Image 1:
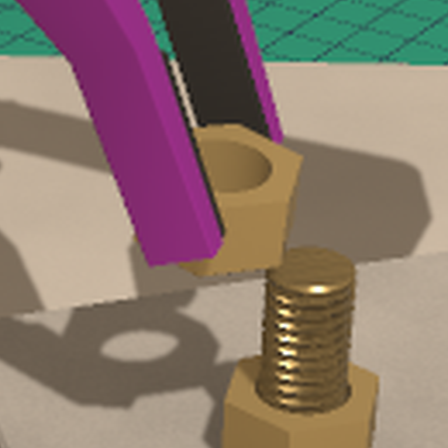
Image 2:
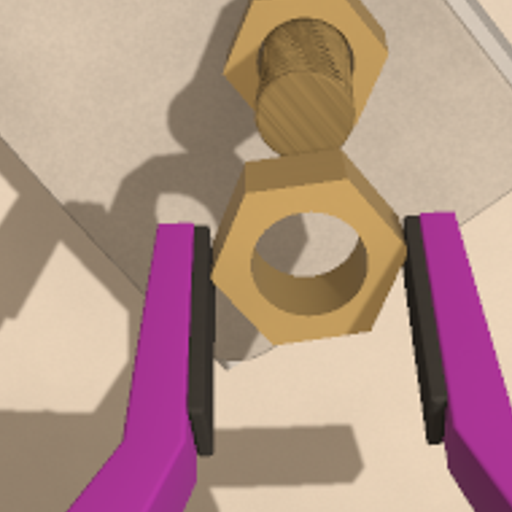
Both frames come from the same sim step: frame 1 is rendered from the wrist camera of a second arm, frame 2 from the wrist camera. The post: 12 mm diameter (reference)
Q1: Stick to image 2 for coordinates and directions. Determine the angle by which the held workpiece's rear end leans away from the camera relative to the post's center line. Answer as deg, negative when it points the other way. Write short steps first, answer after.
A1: If it were straight, the held workpiece would be seen about 28° from end-on
It's seen about 24° from end-on
Its rear end leans 28 - 24 = 4° toward the camera, so its leading end points away from the camera
=> -4
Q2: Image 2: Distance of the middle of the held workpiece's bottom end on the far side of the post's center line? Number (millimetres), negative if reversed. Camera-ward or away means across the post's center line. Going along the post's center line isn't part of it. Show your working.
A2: Image 2: leading end at [305, 228], post at [304, 118]
Image 1: leading end at [213, 232], post at [311, 267]
Let g be the gap along the axis, d the offset away from image 2's camera, and s the offset to the right in image 2
s ≈ 0.2 mm
In image 2 it looks 13.2 mm out along the axis: 0.39 g + 0.92 d = 13.2
In image 1 it looks 3.7 mm out along the axis: 0.87 g + 0.13 d - 0.47 s = 3.7
Solving: g = 2.4 mm, d = 13.3 mm
=> +13.3
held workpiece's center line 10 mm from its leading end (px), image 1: [221, 166]
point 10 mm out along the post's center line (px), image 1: [316, 197]
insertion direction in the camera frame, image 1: [0.01, 0.82, 0.57]
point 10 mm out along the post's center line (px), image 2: [303, 153]
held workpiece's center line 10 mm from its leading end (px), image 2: [309, 264]
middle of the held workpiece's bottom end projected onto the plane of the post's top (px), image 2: [305, 219]
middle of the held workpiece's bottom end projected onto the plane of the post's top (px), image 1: [213, 248]
